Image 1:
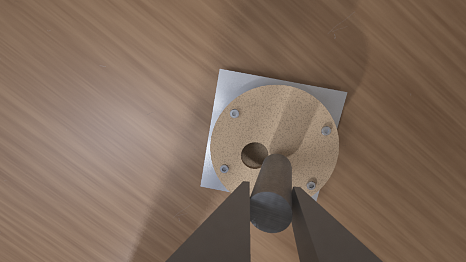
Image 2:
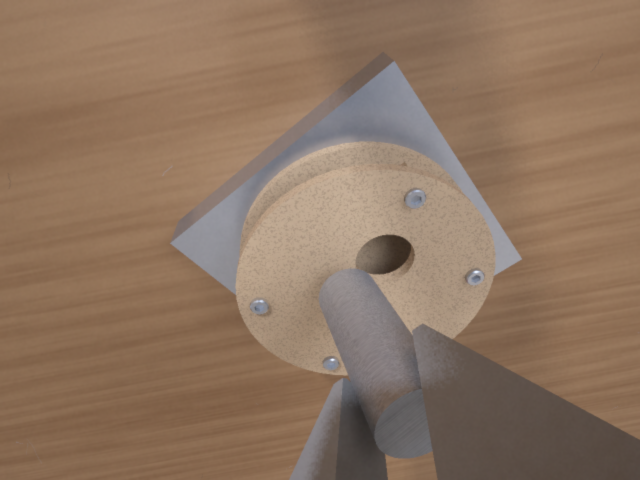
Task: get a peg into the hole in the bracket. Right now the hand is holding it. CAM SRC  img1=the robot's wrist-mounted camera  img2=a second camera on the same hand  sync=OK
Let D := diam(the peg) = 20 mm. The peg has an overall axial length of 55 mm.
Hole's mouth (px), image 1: [254, 155]
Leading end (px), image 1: [276, 167]
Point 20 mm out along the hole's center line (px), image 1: [256, 165]
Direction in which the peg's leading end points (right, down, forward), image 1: [0.27, -0.19, 0.94]
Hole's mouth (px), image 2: [385, 259]
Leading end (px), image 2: [347, 295]
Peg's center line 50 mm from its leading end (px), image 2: [408, 406]
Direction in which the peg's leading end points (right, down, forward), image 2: [-0.22, -0.39, 0.90]
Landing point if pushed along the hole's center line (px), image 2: [344, 279]
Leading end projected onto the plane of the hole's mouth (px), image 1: [274, 163]
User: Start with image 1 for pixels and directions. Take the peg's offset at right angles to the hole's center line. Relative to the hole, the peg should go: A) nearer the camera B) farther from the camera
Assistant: A
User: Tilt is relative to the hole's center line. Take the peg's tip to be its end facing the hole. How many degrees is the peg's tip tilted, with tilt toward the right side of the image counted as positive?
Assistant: 12°
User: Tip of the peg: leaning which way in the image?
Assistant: Right
